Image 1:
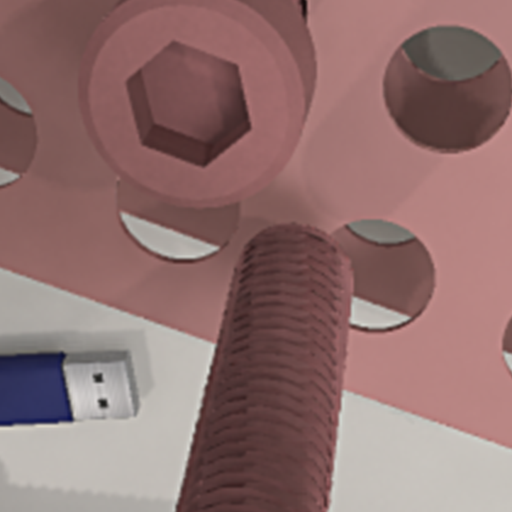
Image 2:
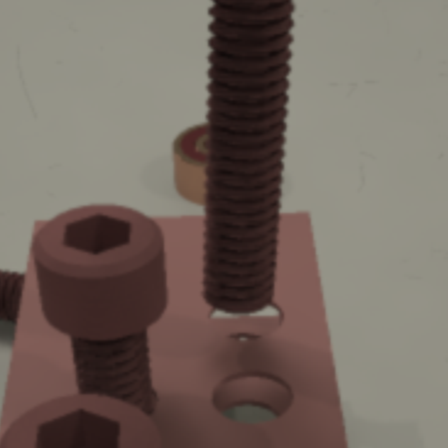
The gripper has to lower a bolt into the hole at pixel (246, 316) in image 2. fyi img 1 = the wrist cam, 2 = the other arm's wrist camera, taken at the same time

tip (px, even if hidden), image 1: (295, 274)
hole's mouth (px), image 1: (373, 277)
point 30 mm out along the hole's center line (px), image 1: (358, 372)
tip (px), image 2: (238, 296)
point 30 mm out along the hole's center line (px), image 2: (245, 201)
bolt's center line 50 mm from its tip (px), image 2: (249, 66)
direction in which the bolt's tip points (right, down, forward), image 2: [-0.04, 0.75, 0.66]
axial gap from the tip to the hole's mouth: 13.2 mm
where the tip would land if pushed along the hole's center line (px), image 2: (238, 345)
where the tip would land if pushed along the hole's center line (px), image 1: (305, 237)
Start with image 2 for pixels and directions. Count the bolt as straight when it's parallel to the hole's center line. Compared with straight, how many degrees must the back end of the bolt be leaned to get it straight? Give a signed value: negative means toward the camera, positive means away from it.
-3°
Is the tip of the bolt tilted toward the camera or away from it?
toward
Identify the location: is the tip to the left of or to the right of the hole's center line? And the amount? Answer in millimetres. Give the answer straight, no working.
left, 1.8 mm
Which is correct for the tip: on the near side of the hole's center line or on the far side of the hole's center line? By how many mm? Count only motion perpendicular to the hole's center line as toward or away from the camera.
near side, 11.0 mm
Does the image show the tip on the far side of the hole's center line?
no
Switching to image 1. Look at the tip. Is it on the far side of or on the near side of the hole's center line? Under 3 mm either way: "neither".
near side
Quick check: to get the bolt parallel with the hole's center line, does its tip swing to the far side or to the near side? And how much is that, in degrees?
far side, 4°
